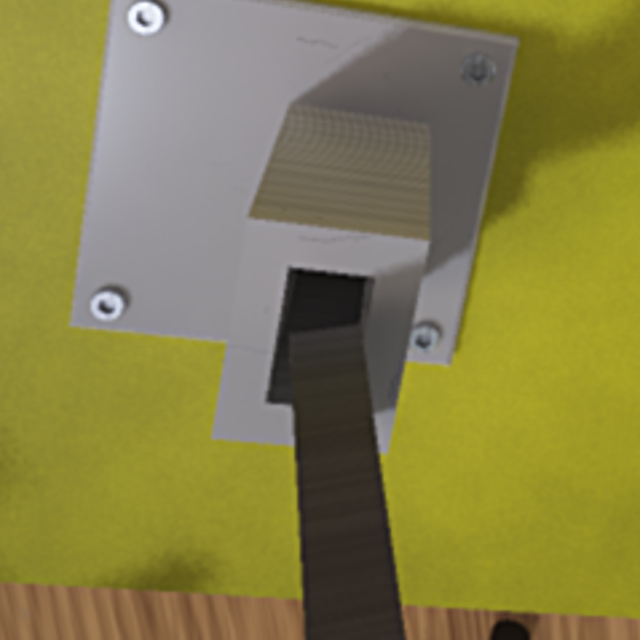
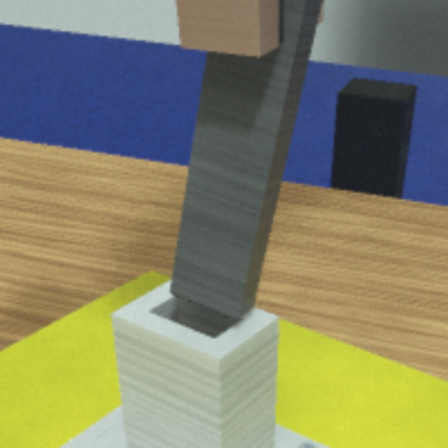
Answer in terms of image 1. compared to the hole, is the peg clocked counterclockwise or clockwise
counterclockwise
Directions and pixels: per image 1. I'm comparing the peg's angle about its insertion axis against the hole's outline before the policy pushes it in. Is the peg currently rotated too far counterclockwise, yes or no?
Yes.
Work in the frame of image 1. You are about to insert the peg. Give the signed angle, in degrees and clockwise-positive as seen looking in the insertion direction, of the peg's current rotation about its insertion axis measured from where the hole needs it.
-11°
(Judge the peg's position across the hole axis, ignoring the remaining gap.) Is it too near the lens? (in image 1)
No
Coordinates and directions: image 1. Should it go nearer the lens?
Yes
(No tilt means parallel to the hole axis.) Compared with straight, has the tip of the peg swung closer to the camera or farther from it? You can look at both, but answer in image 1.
closer
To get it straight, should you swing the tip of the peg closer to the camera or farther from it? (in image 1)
farther
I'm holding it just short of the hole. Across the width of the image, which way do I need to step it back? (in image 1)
To the left.
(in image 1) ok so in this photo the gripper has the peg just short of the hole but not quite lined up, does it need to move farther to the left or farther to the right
farther to the left
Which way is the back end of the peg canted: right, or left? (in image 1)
It's canted right.
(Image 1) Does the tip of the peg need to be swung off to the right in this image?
Yes.
